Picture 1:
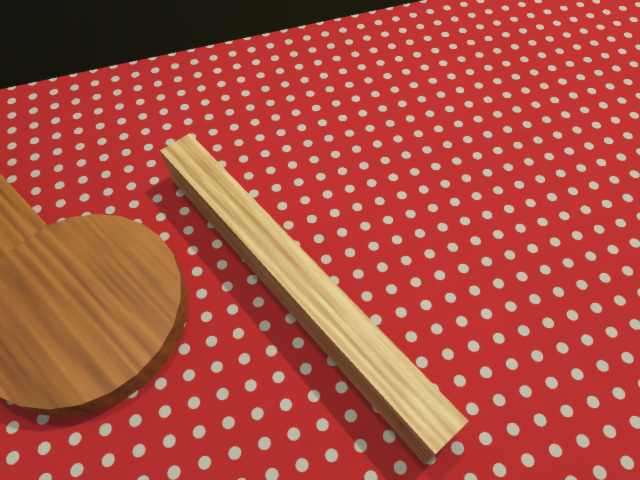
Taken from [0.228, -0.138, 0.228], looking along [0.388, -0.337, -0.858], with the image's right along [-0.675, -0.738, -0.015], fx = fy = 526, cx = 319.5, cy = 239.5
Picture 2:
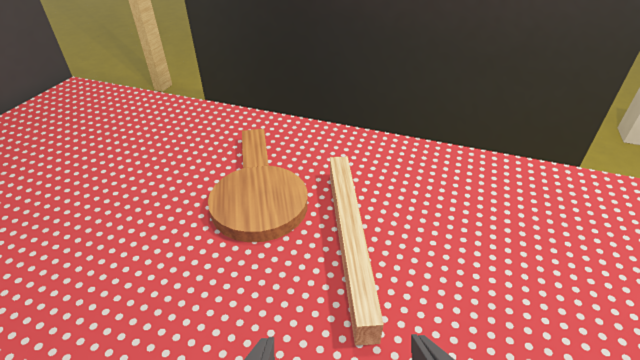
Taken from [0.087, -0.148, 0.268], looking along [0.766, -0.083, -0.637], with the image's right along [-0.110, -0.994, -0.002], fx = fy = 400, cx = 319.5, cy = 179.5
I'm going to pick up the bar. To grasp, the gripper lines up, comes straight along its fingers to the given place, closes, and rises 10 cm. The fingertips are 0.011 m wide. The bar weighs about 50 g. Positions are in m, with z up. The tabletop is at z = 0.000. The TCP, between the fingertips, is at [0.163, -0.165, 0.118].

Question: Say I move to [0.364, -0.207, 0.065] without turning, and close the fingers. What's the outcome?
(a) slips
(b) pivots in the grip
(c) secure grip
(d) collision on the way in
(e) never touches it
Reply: e

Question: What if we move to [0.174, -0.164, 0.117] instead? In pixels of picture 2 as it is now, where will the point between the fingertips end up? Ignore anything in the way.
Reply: [337, 324]

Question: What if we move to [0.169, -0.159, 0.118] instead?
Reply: [326, 335]

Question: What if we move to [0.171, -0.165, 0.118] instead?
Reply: [339, 329]

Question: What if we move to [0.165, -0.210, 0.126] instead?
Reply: [458, 322]
